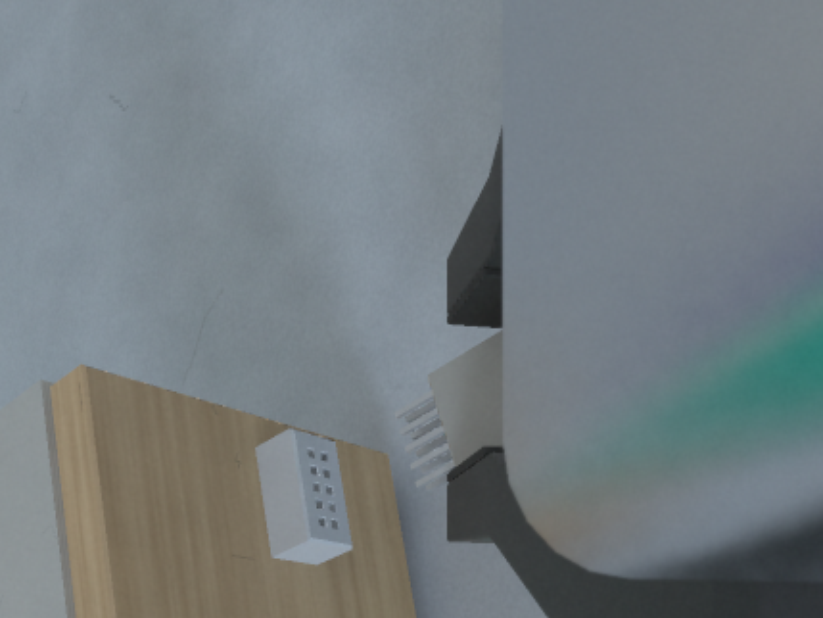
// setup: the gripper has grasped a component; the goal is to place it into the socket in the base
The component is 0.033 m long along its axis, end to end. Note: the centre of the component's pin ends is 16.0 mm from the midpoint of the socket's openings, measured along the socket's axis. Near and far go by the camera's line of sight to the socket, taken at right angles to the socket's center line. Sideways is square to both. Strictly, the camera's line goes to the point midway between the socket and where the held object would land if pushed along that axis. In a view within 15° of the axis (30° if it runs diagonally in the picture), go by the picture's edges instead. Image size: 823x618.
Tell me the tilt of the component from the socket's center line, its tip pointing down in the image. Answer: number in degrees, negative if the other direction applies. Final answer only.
3
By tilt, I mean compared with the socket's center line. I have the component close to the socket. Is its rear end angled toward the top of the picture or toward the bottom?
Top
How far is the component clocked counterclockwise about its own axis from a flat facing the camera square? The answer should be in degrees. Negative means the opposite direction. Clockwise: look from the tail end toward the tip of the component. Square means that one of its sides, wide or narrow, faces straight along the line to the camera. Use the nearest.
-26
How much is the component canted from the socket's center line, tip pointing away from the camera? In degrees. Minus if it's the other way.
-9
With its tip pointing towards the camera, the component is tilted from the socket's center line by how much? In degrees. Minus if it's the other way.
9
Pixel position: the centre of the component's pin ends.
[412, 452]
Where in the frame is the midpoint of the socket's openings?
[323, 488]
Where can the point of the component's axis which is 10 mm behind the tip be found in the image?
[474, 417]
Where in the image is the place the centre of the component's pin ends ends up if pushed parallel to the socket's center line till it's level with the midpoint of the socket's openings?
[327, 494]
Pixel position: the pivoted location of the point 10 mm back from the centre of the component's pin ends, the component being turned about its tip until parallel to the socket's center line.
[471, 423]
